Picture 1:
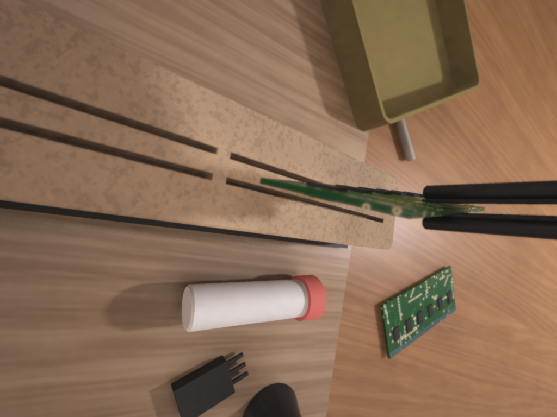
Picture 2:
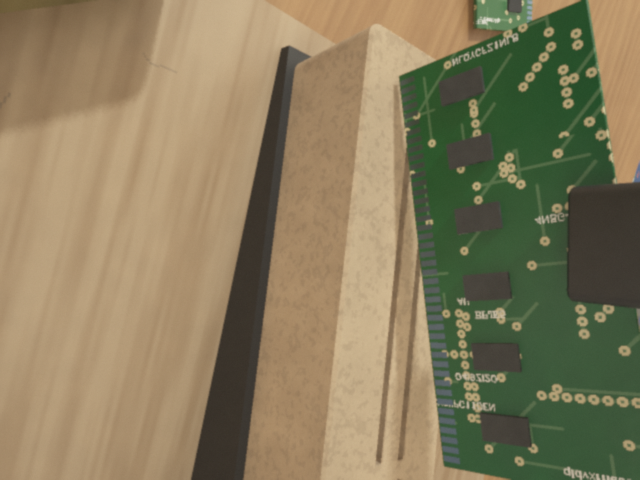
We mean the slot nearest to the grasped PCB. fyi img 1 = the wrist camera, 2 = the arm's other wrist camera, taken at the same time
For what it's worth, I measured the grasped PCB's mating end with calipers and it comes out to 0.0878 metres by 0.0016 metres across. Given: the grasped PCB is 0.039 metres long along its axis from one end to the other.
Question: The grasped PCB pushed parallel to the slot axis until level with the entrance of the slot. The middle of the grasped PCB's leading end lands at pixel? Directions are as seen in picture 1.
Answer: (330, 188)
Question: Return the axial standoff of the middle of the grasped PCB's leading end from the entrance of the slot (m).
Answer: 0.0067
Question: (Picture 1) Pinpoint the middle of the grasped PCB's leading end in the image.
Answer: (344, 188)
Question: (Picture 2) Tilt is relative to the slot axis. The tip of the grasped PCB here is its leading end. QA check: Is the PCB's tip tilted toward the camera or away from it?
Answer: The tip is tilted 11° toward the camera.
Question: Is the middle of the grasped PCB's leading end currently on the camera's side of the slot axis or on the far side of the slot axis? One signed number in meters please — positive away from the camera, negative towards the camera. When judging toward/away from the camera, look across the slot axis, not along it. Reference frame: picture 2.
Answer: 0.0003
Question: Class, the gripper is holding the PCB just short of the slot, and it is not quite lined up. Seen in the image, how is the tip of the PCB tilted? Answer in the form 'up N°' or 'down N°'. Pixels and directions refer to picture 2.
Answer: down 8°
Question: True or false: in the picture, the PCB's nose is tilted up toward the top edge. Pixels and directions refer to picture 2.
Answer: False
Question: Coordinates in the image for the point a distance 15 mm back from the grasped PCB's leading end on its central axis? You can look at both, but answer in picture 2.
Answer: (487, 256)
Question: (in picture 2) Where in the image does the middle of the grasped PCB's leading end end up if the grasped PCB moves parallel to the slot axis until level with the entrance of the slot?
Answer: (398, 262)
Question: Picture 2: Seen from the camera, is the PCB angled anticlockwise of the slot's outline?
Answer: Yes
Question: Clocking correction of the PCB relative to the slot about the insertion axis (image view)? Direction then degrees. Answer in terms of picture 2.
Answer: CW 9 deg
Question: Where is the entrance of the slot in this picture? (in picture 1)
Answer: (327, 187)
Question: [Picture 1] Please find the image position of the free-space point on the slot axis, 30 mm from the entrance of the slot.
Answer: (401, 184)
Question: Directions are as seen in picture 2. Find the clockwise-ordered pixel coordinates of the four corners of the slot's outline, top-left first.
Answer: (411, 98), (416, 101), (382, 455), (376, 457)
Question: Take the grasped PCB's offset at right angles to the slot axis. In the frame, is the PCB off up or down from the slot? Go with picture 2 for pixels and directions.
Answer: up
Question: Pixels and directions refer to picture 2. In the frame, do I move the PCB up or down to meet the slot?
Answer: down
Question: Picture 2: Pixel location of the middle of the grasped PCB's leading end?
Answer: (421, 263)
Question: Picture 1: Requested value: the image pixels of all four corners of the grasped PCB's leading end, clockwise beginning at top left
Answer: (265, 178), (388, 190), (387, 193), (265, 183)
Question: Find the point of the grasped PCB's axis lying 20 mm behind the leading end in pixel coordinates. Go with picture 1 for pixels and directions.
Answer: (396, 198)
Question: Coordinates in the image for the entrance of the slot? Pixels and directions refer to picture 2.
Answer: (397, 271)
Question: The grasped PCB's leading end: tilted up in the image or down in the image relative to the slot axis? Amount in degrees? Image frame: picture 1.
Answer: 12° up
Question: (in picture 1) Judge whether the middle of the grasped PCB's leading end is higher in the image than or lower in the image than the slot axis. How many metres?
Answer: 0.0006 m lower
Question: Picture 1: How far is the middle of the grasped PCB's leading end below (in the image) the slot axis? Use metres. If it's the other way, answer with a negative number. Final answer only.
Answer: 0.0006
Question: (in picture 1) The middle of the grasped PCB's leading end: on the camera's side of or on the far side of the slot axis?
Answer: far side
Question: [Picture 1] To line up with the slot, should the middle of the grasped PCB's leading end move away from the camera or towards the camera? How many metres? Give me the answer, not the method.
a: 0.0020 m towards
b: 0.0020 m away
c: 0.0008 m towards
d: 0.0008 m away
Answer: a
